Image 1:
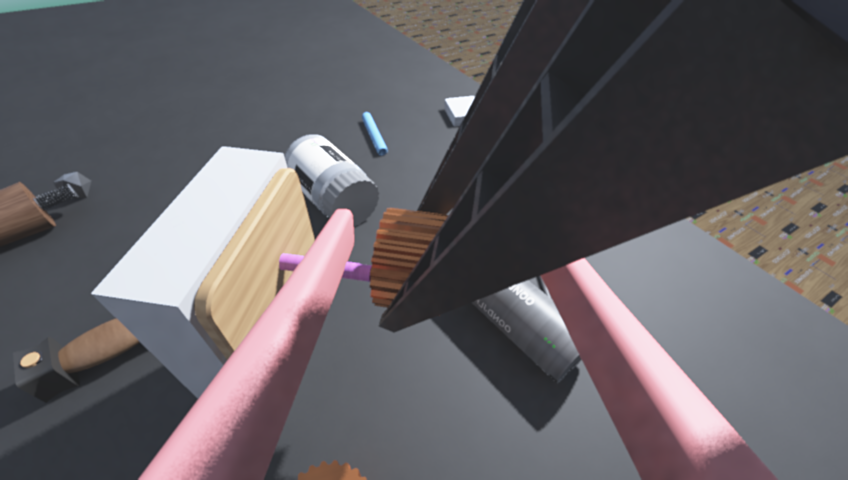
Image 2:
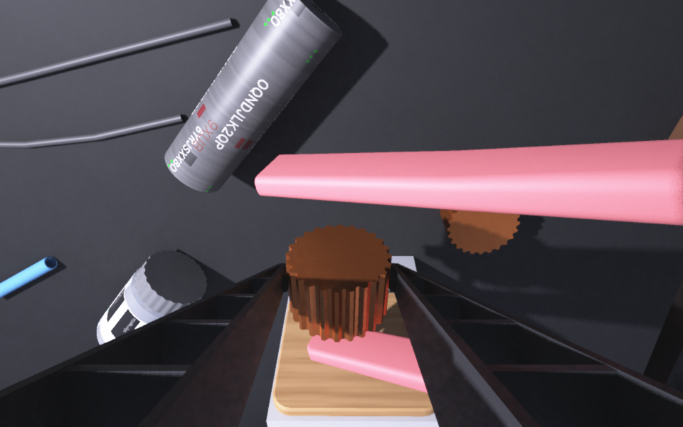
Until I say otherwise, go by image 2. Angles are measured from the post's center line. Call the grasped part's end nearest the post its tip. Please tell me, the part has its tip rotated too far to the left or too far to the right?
Too far to the left.
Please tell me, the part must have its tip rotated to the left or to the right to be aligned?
To the right.
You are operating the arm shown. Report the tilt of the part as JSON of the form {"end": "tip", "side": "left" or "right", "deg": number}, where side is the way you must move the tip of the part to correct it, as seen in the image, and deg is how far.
{"end": "tip", "side": "right", "deg": 2}
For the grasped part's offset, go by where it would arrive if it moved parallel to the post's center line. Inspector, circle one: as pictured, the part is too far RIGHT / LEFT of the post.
Left
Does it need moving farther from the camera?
Yes.
